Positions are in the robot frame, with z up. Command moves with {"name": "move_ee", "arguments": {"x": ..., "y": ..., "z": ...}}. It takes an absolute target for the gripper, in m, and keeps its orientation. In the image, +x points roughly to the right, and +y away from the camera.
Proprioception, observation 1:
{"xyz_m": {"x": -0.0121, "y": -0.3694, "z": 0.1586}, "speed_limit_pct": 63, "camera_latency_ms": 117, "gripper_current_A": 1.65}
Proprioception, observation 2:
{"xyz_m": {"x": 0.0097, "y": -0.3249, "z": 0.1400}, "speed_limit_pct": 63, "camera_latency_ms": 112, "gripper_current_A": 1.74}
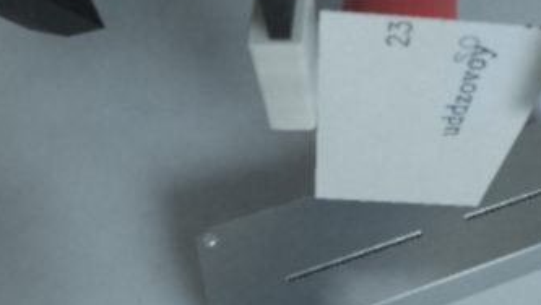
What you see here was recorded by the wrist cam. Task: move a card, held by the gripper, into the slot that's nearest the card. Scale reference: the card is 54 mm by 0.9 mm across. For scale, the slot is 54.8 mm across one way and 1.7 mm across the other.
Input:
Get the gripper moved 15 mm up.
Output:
{"name": "move_ee", "arguments": {"x": 0.0097, "y": -0.3249, "z": 0.1550}}
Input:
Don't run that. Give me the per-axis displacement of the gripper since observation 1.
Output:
{"x": 0.0218, "y": 0.0445, "z": -0.0186}
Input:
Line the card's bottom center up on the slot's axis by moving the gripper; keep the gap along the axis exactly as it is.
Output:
{"name": "move_ee", "arguments": {"x": -0.0049, "y": -0.3286, "z": 0.1400}}
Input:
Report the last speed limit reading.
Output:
63%
